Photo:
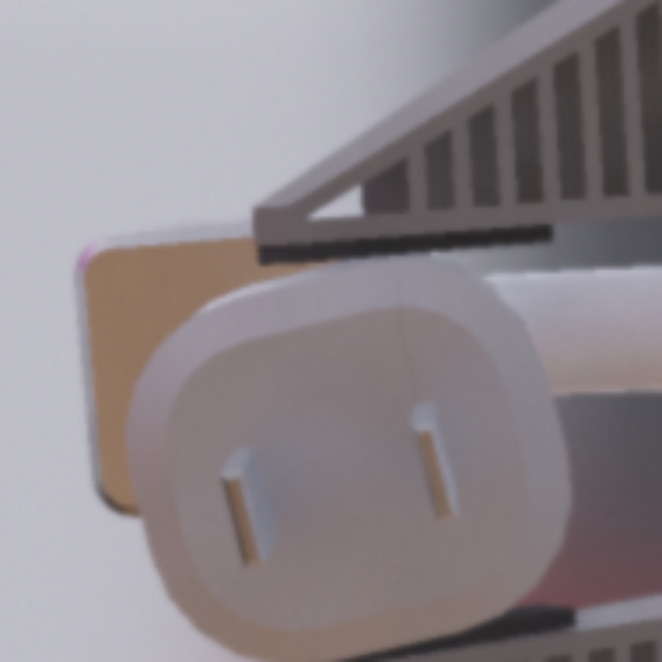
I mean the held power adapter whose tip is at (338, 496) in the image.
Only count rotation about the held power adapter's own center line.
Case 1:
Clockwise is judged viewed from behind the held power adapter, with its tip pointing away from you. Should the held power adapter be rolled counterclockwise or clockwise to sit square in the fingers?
Counterclockwise
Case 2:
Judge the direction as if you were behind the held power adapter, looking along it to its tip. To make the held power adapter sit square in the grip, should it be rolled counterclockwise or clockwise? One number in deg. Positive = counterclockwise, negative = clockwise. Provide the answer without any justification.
11
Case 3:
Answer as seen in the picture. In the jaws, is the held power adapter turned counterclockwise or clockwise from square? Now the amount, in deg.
11° counterclockwise
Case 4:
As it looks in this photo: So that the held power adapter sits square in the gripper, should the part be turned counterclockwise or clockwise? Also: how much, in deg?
11° clockwise
